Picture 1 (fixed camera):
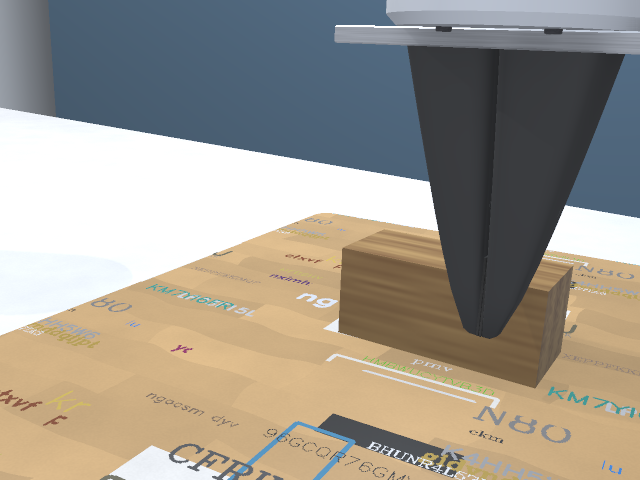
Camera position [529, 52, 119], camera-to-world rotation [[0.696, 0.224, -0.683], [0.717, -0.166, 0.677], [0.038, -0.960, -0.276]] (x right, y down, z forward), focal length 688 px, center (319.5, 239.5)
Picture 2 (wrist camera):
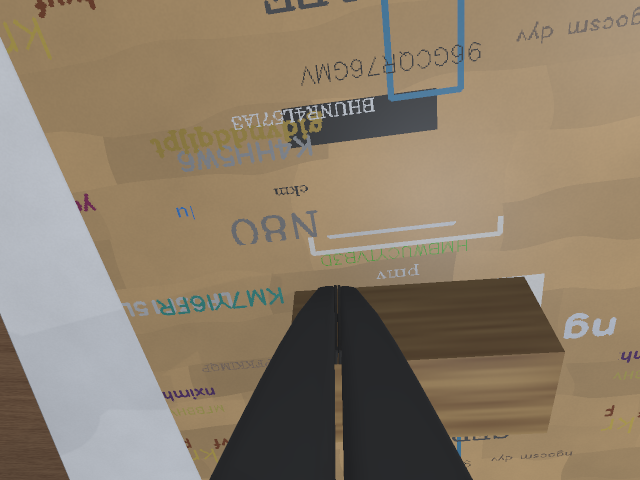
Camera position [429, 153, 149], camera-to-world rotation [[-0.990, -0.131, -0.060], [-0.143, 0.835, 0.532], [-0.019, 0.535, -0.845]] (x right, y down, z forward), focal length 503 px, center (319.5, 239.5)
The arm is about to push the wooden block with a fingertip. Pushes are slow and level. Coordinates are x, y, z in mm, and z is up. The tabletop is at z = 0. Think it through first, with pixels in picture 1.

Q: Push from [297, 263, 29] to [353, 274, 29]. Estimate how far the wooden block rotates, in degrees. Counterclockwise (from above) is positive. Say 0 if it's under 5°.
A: Center of mass: [451, 299]
Path: [291, 239] to [396, 263]
The line of the push goes through the center of mass.
That leaves almost no lever to turn it.
Answer: 0
